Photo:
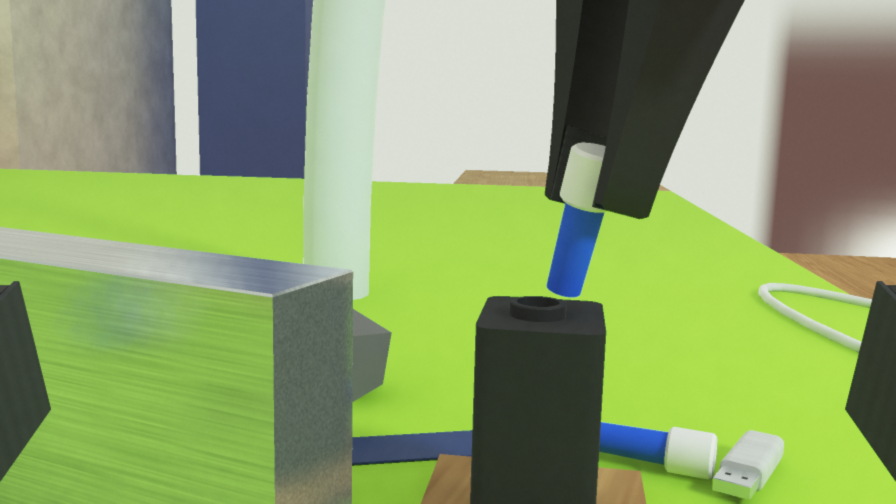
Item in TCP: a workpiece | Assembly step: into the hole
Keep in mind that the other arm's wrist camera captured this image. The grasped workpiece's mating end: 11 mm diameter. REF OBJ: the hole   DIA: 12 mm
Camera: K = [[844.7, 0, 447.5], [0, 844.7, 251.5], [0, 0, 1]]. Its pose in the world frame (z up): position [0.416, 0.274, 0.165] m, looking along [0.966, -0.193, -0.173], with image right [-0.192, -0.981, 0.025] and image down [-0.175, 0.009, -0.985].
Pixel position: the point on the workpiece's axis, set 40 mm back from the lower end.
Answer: [597, 158]
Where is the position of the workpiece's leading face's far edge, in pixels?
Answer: [564, 282]
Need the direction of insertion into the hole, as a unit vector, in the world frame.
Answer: [0.00, 0.00, -1.00]
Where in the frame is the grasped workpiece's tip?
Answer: [563, 289]
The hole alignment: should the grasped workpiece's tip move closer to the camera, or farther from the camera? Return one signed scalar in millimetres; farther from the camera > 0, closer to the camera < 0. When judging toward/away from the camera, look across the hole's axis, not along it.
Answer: -11.1
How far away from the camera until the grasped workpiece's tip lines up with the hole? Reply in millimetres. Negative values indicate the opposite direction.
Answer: -11.1
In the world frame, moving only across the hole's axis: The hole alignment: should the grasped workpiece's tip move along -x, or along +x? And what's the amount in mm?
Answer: -x, 8.3 mm
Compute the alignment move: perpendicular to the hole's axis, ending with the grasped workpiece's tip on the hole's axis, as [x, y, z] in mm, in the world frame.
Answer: [-8.3, 10.1, 0.0]
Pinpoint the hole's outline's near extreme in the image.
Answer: [537, 306]
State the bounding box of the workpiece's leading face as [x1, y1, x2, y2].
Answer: [546, 281, 580, 297]
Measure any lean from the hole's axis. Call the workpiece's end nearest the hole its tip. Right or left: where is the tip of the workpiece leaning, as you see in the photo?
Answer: left
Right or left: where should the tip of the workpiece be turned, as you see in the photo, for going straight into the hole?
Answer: right
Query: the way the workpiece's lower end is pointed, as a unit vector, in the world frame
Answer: [0.24, 0.11, -0.96]
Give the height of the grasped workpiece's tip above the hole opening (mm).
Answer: 1.5 mm
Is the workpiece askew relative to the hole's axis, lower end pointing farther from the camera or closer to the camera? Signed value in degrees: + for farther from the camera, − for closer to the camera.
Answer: +11
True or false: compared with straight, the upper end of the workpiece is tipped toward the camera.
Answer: True
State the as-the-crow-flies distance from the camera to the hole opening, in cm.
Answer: 23.7 cm
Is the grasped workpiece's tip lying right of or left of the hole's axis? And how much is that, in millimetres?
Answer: Right, 7.0 mm
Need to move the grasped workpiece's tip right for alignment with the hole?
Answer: No
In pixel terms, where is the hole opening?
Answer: [538, 301]
